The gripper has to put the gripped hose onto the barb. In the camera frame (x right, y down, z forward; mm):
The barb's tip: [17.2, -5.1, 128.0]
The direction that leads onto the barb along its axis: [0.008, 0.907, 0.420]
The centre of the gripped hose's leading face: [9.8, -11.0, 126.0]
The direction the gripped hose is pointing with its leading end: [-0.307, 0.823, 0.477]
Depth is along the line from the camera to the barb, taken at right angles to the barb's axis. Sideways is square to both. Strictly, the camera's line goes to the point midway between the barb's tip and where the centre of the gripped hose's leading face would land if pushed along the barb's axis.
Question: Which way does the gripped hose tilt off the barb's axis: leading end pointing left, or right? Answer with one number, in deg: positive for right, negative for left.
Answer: -19
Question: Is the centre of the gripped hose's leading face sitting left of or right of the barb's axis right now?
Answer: left
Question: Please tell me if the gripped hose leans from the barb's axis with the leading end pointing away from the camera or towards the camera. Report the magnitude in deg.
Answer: away, 3°
